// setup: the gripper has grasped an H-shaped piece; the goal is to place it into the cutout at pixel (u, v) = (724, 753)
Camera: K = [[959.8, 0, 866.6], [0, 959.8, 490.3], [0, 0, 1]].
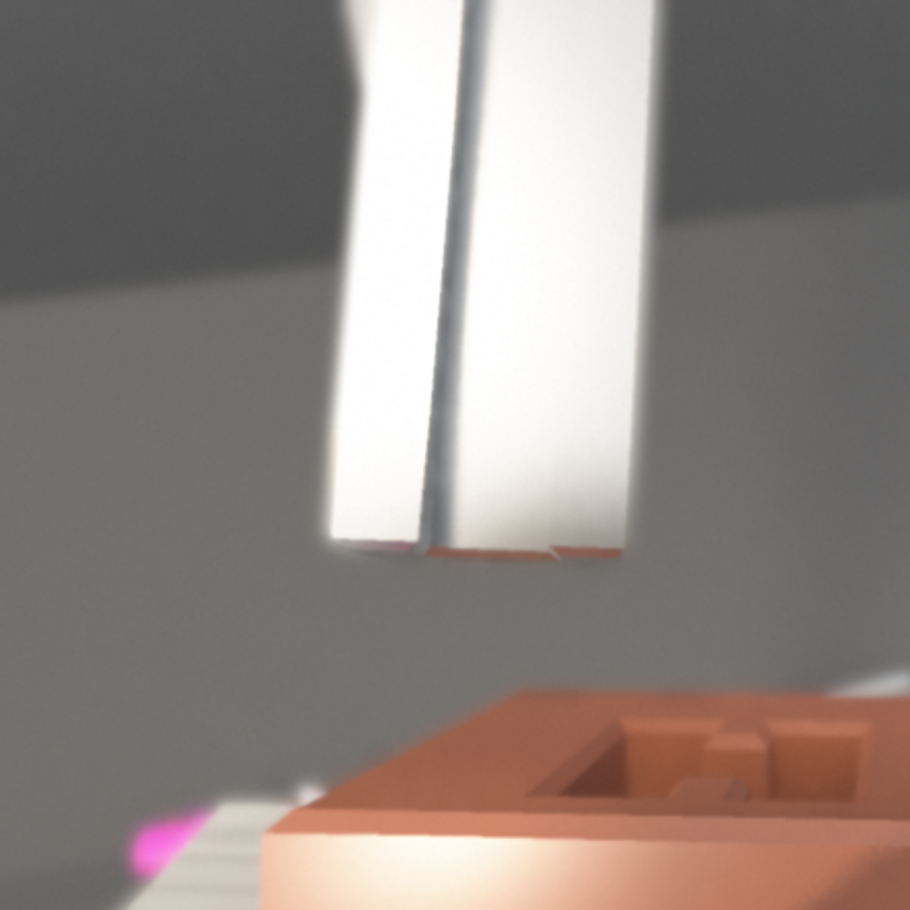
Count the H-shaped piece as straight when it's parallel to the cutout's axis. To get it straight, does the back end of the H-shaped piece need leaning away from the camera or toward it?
Toward the camera
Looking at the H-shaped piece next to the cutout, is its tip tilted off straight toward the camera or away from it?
Its tip is tilted off toward the camera.
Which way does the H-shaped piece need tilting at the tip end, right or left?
Right
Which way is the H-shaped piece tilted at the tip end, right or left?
Left
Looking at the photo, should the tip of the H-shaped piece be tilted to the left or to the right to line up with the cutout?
To the right.
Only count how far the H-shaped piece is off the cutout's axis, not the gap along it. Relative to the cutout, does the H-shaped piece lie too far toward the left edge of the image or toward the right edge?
It lies too far toward the left edge.
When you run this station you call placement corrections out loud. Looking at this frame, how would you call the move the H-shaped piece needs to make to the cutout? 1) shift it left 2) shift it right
2
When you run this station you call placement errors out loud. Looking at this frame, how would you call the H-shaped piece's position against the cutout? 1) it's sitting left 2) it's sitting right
1
